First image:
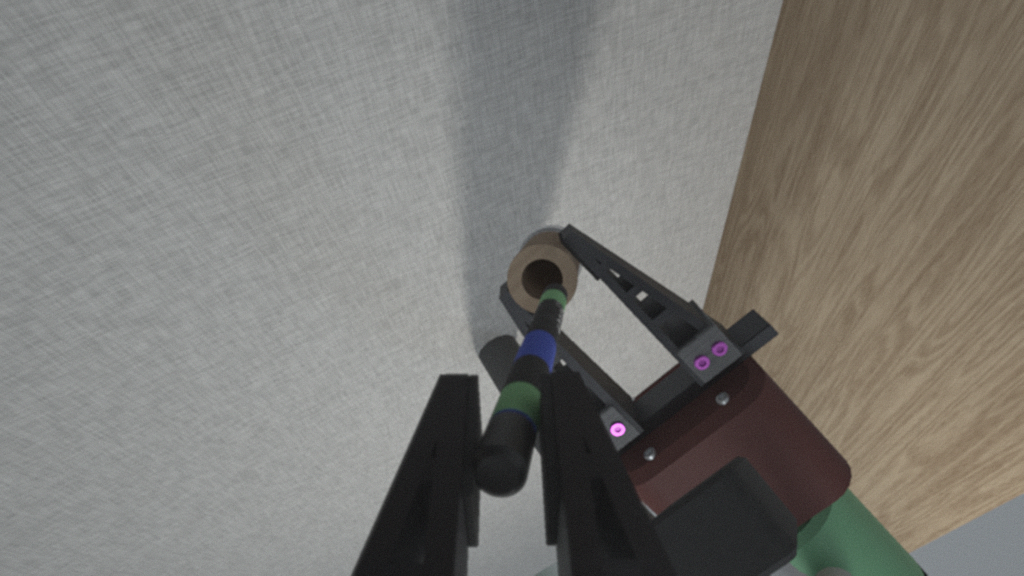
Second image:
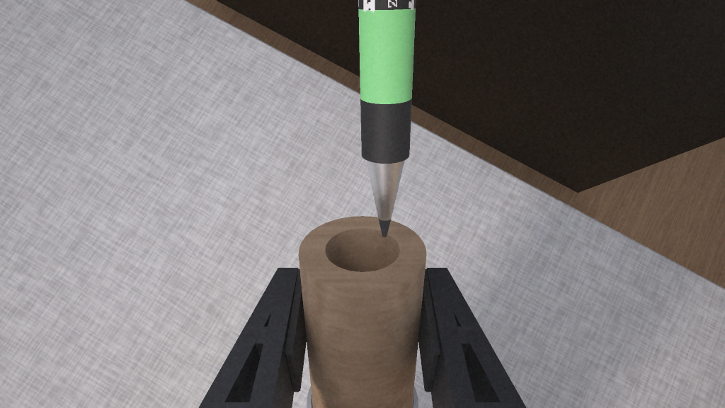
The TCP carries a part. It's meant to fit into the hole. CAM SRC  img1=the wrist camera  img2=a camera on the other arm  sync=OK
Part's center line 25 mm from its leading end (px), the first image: (553,302)
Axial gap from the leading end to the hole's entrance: 5.9 mm
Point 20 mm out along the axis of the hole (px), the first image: (537,291)
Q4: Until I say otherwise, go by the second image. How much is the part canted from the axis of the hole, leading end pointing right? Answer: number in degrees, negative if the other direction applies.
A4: 1
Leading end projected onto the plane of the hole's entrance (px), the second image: (383,263)
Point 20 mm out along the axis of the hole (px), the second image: (362,151)
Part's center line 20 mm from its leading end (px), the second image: (385,125)
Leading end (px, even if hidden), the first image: (558,285)
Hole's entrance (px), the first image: (542,279)
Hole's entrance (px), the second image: (362,248)
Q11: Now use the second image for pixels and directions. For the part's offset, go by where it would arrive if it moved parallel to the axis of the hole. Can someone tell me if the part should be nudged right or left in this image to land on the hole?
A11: It should be nudged left.
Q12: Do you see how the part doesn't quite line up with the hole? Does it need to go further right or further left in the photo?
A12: It needs to go further left.
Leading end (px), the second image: (384,236)
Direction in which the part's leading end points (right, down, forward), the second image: [0.02, 0.88, 0.48]
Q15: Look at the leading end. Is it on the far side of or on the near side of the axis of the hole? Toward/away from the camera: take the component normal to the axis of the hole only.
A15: Near side
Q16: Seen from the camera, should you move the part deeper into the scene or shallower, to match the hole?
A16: Deeper
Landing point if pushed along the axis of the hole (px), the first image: (559,281)
